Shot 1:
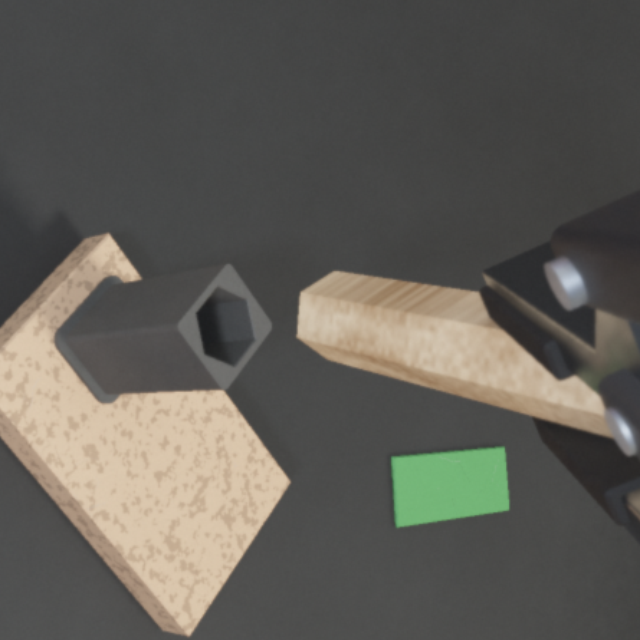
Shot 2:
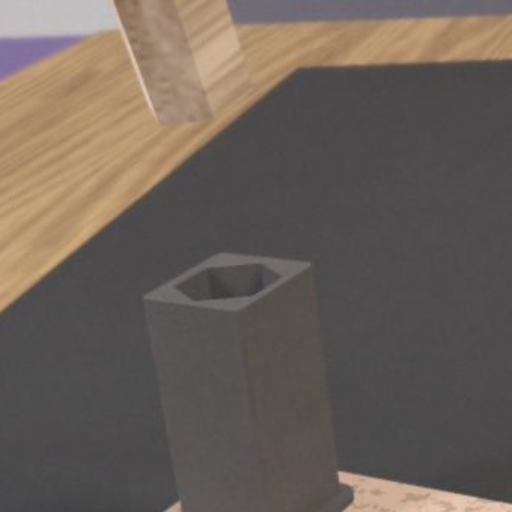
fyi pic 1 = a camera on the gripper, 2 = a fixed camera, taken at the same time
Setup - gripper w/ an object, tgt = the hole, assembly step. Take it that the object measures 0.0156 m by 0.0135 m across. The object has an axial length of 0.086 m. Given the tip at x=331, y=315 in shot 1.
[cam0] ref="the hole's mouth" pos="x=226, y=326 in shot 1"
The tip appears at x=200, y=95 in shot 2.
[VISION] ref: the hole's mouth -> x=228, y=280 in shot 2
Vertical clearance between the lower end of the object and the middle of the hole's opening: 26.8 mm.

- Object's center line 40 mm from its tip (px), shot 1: x=502, y=351
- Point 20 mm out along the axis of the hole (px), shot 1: x=302, y=317
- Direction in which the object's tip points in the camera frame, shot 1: [-0.42, -0.09, 0.90]
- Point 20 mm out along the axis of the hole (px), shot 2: x=207, y=144
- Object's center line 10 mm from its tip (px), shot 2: x=177, y=29
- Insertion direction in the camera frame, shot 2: [0.09, 0.90, 0.43]
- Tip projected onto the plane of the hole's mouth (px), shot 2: x=228, y=280
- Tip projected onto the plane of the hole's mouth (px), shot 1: x=226, y=326
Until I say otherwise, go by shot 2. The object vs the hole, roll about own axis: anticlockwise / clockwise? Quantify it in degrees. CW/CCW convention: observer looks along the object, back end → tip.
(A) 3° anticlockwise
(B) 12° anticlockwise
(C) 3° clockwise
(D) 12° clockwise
D
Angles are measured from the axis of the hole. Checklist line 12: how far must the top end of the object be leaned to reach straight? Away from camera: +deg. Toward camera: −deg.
14°
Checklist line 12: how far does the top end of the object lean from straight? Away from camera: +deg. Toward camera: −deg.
-14°
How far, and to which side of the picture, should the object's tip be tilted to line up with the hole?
10° to the left
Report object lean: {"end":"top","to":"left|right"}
{"end":"top","to":"left"}
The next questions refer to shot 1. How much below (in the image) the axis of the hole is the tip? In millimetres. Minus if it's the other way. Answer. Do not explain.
0
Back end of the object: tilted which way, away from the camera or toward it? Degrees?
Toward the camera, 13°
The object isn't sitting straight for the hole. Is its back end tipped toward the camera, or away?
Toward
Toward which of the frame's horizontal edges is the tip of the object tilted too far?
Toward the top edge
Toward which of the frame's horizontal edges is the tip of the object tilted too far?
Toward the top edge
